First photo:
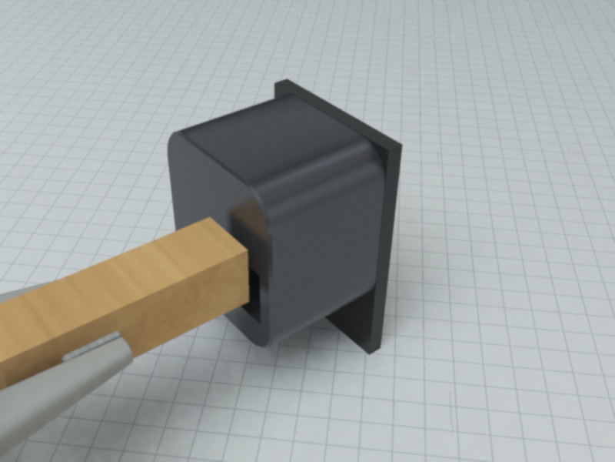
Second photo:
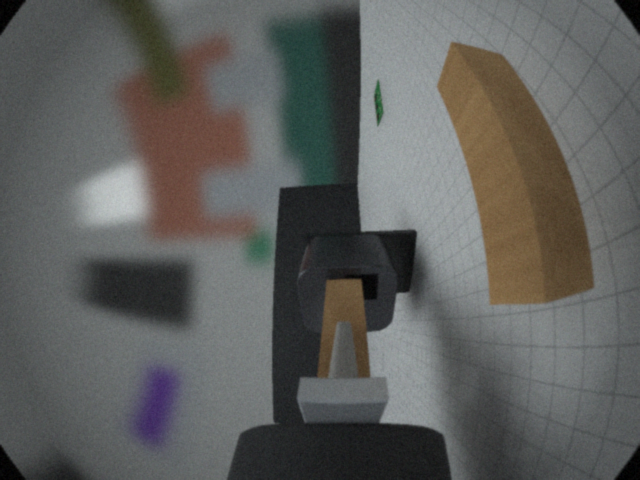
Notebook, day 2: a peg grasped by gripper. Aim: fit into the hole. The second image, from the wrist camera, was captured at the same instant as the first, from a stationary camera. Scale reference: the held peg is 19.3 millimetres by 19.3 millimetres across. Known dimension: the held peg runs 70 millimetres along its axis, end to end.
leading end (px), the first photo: (229, 259)
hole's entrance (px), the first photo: (241, 284)
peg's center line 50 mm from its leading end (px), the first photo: (68, 332)
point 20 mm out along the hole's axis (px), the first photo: (184, 311)
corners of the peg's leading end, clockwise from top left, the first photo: (209, 217), (247, 250), (248, 301), (213, 267)
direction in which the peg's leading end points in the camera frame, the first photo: [0.78, -0.36, 0.51]
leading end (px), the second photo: (344, 293)
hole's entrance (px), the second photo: (361, 287)
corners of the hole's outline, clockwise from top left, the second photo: (344, 274), (378, 273), (377, 299), (345, 300)
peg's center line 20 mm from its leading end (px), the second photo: (344, 316)
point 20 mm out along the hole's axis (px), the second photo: (364, 310)
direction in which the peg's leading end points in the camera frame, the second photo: [0.08, -0.43, 0.90]
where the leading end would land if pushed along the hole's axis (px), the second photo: (344, 289)
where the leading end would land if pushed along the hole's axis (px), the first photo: (238, 255)

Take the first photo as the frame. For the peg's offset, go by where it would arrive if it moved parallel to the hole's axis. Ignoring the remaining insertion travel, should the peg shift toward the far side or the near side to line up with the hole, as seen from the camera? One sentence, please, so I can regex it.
It should shift toward the far side.

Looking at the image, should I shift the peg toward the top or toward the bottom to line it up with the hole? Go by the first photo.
Shift it toward the bottom of the image.

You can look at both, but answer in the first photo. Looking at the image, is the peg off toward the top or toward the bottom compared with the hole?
It's off toward the top of the image.

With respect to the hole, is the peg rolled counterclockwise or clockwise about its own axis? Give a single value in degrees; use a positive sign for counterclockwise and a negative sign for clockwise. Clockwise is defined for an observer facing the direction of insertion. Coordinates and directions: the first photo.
-1

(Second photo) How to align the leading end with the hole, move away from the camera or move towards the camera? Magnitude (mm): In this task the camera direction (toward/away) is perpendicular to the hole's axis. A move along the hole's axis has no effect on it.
towards, 0.5 mm
